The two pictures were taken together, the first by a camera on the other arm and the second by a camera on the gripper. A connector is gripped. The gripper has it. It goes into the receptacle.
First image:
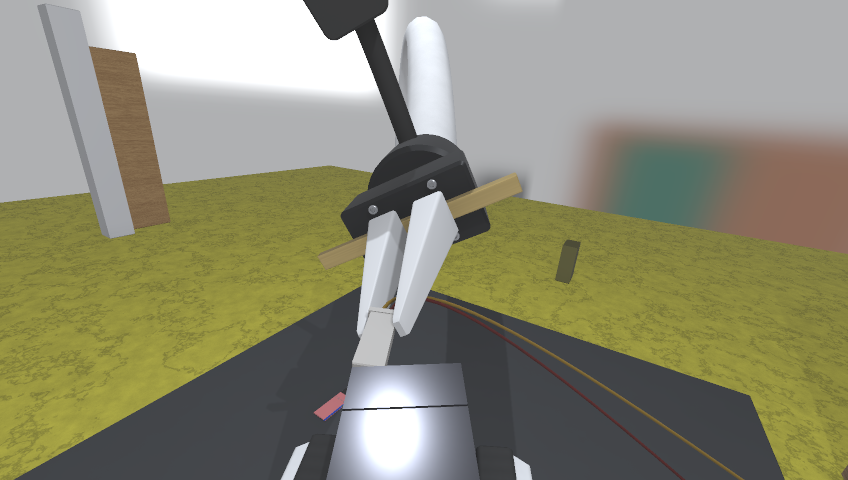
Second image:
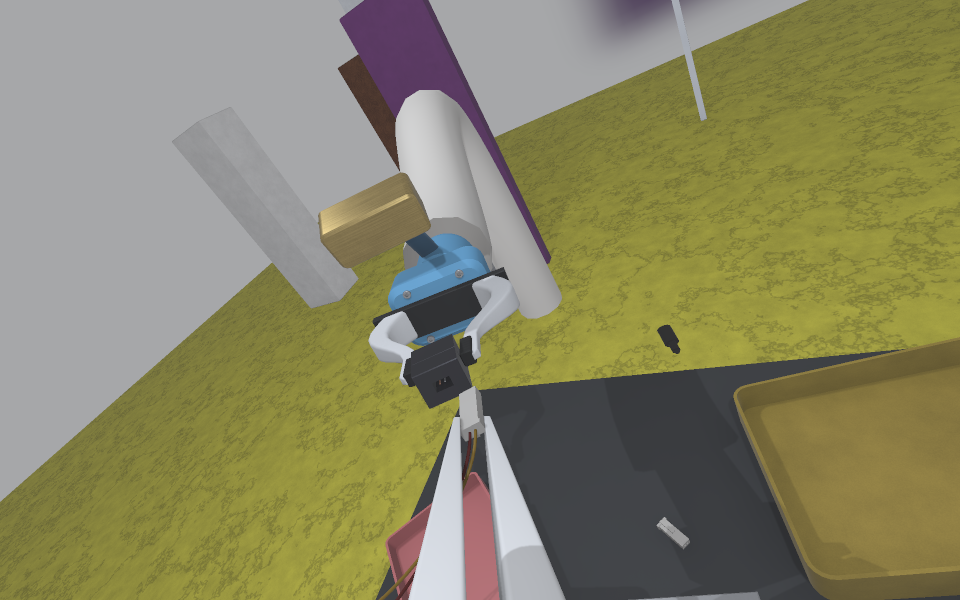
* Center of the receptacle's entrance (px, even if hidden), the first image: [408, 397]
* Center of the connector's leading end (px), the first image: [367, 373]
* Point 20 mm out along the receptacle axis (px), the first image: [410, 336]
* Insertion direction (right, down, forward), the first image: [0.02, 0.42, -0.91]
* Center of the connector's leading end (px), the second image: [470, 393]
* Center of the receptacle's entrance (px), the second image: [442, 384]
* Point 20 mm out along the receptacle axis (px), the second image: [446, 411]
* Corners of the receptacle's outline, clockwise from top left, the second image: [431, 383], [449, 375], [453, 385], [436, 392]
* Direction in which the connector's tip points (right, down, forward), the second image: [-0.06, -0.42, 0.90]
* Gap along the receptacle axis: 10.7 mm
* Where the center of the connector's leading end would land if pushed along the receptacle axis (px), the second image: [467, 380]
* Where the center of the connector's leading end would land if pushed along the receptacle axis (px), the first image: [361, 409]
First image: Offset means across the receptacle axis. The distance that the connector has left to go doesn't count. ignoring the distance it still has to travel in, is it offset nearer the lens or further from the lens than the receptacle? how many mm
further from the lens, 4.6 mm
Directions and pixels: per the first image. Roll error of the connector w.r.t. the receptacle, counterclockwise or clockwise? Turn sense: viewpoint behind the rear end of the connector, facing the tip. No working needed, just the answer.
Counterclockwise
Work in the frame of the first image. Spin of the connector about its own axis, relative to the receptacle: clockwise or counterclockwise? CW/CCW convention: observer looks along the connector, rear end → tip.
Counterclockwise
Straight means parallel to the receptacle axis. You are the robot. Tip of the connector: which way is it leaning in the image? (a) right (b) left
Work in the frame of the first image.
b
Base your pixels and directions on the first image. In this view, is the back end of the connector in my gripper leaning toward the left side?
No
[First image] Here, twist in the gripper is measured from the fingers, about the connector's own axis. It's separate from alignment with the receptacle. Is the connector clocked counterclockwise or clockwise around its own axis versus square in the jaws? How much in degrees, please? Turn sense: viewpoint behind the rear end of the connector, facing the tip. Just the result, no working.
Counterclockwise, 31 deg
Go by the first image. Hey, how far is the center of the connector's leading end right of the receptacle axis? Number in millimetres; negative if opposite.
-10.0
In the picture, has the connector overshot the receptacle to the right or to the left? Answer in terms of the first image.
It has overshot to the left.
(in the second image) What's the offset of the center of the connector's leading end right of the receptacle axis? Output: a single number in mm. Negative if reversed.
11.0
